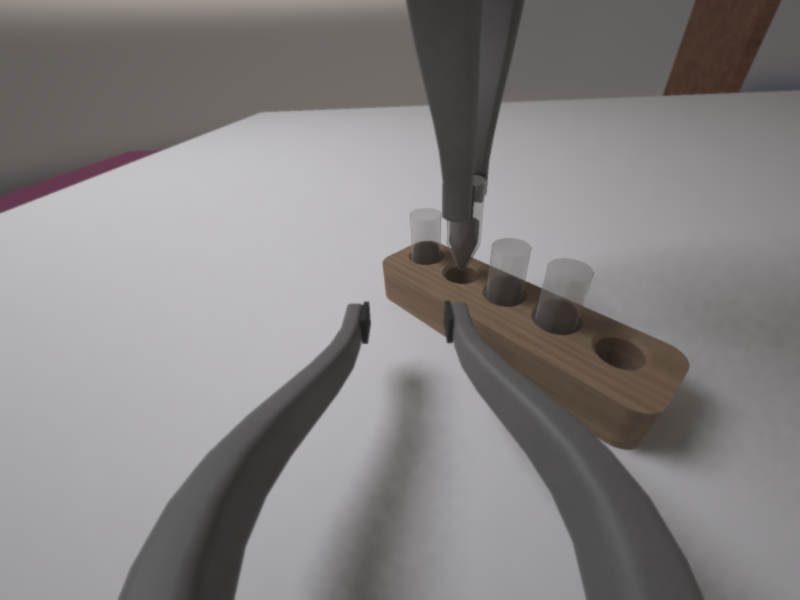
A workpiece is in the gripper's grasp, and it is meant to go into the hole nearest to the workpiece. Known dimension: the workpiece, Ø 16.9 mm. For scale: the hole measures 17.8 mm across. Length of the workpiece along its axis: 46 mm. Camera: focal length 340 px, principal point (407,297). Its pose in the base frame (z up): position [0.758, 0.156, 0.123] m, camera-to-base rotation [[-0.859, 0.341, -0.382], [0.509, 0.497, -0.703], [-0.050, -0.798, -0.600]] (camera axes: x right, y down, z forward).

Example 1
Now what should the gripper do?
It's lined up and straight, so slide it straight in.
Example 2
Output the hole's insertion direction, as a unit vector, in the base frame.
[0.00, 0.00, -1.00]
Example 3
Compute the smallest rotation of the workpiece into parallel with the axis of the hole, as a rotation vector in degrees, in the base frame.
[0, 0, 0]
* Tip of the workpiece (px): (462,268)
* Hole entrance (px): (461,272)
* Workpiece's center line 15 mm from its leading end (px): (463,243)
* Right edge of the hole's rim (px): (478,273)
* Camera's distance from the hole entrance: 18.5 cm
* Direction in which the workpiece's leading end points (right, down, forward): [0.05, 0.80, 0.60]
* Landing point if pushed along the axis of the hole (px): (461,272)
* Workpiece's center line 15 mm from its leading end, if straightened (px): (463,243)
